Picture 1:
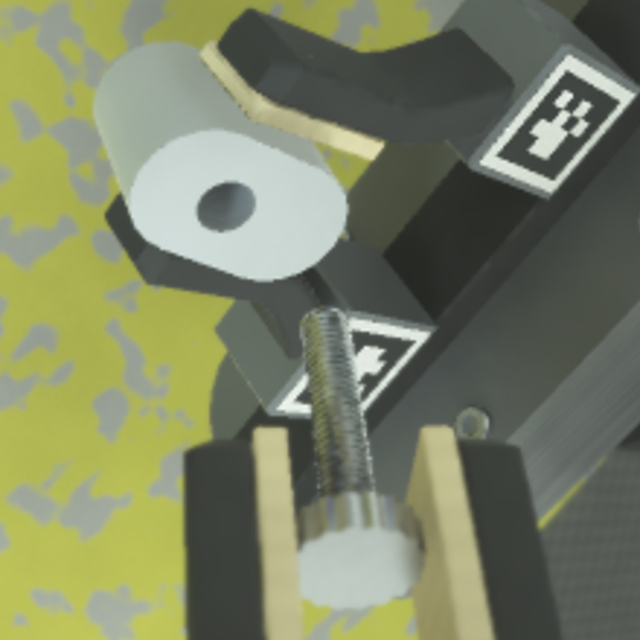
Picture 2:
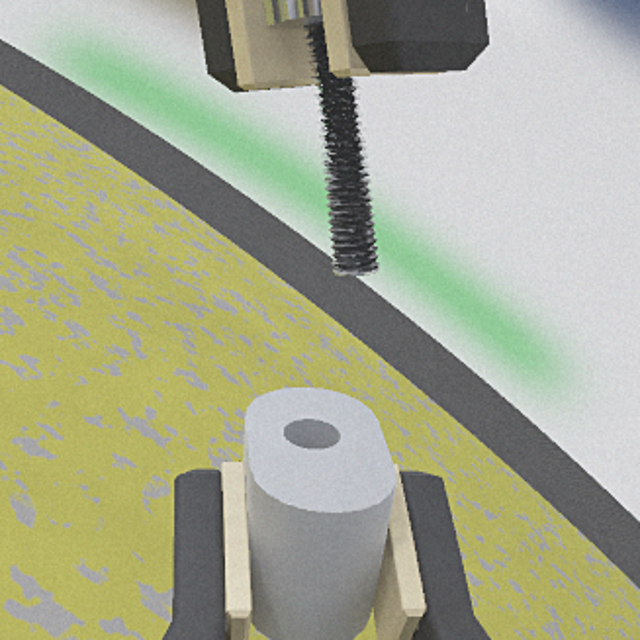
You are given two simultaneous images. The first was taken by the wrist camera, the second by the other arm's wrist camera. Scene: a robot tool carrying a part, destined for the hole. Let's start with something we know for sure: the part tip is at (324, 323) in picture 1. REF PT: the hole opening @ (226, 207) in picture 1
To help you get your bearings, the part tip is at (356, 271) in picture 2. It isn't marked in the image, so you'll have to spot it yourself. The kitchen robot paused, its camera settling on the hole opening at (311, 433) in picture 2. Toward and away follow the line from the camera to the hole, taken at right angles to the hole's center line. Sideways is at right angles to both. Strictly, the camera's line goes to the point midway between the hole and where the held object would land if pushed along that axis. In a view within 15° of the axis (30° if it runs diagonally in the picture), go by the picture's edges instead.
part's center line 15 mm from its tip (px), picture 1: (343, 467)
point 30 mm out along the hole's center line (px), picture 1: (336, 445)
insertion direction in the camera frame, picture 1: [-0.24, -0.76, 0.60]
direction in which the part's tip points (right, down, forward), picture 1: [-0.01, -0.80, 0.60]
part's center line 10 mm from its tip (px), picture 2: (344, 153)
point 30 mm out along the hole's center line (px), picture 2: (337, 118)
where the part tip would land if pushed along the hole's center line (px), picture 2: (337, 448)
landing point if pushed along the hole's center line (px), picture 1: (261, 198)

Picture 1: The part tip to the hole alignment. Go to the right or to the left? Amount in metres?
0.003 m left

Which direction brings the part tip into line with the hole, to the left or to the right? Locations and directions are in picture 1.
left

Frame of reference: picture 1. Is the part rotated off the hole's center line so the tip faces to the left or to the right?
right

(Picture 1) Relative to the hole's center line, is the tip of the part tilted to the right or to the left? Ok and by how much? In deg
12.8° right
